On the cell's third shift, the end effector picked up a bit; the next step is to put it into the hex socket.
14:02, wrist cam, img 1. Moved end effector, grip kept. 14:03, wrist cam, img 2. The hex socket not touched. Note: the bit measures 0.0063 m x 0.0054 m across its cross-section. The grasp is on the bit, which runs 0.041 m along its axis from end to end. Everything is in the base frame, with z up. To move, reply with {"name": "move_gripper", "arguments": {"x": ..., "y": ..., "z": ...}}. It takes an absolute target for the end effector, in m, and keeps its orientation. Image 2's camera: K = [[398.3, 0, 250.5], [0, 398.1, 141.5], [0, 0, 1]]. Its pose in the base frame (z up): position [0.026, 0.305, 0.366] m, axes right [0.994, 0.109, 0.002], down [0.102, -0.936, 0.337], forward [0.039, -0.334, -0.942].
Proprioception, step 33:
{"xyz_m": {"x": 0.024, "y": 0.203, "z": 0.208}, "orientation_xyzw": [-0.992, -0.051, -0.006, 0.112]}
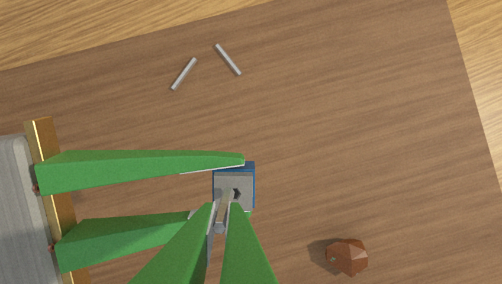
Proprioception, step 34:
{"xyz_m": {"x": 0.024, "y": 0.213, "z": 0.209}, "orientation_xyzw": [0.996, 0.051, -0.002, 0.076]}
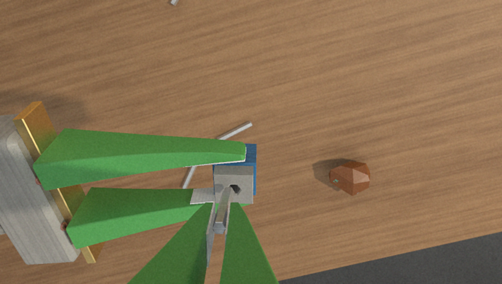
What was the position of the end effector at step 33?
{"x": 0.024, "y": 0.203, "z": 0.208}

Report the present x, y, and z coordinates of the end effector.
{"x": 0.024, "y": 0.213, "z": 0.209}

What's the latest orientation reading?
[0.996, 0.051, -0.002, 0.076]
